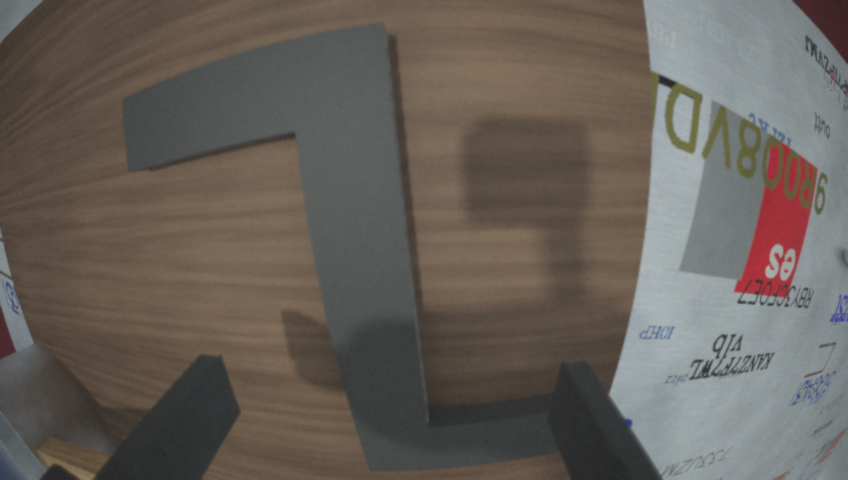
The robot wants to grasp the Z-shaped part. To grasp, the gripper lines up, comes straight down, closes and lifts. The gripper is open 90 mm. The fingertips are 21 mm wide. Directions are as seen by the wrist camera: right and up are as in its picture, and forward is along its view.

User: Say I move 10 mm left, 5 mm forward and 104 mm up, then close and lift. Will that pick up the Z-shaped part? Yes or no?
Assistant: No

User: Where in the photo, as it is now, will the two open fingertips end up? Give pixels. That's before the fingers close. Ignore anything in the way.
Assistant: (225, 48) and (509, 29)

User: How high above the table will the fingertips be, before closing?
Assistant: 6 mm

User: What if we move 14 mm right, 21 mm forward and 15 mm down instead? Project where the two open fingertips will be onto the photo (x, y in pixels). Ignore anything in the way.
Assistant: (303, 405) and (565, 402)

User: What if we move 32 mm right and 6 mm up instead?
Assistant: (335, 376) and (651, 358)

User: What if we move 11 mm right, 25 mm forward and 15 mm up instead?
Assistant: (292, 320) and (562, 319)

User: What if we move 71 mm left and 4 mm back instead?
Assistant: (82, 352) and (284, 398)

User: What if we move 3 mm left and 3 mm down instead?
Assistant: (223, 392) and (540, 403)

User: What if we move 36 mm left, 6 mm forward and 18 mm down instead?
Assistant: (166, 408) and (421, 443)

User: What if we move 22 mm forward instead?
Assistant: (262, 361) and (530, 365)
